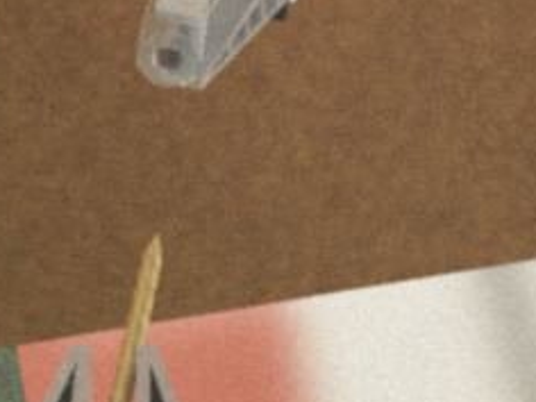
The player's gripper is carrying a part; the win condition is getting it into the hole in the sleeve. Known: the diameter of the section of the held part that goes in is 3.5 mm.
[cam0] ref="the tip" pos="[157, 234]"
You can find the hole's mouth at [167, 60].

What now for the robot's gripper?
Tilt the part's rear end 2.7° right and 7.2° to the near side, pivoting on its tip. Move the part 4.3 mm left and 2.0 mm to the far side. Then push it straight in.
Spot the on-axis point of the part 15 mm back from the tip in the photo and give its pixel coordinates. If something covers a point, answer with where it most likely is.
[140, 309]
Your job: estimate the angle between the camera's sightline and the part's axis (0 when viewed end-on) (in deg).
53.5
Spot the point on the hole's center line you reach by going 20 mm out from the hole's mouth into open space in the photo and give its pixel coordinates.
[157, 111]
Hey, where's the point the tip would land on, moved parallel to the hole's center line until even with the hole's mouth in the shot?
[186, 56]
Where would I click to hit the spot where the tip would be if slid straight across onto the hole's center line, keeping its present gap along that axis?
[132, 238]
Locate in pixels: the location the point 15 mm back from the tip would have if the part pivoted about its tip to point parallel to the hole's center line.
[146, 303]
